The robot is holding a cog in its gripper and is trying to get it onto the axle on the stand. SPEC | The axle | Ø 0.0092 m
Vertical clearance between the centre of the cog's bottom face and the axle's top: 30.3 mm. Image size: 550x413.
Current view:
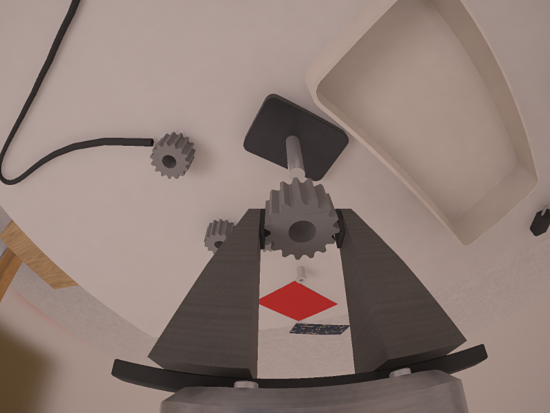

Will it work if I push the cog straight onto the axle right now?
No. Tilt the cog's back end 8° away from the viewer, pivoting on its leading end. Shift the cog 1 mm to the right and 2 mm away from the viewer. Then push it straight on.
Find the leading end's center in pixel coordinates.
x=298, y=207
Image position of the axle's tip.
x=296, y=174
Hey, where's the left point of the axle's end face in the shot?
x=288, y=175
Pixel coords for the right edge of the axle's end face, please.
x=305, y=173
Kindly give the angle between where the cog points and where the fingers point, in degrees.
9
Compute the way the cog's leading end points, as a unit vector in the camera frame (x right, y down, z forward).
[-0.01, -0.53, 0.85]
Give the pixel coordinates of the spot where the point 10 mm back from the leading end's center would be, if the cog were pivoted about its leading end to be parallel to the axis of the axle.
x=300, y=222
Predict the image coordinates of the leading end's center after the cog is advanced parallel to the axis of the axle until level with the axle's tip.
x=294, y=171
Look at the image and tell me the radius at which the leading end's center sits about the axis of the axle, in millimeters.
3
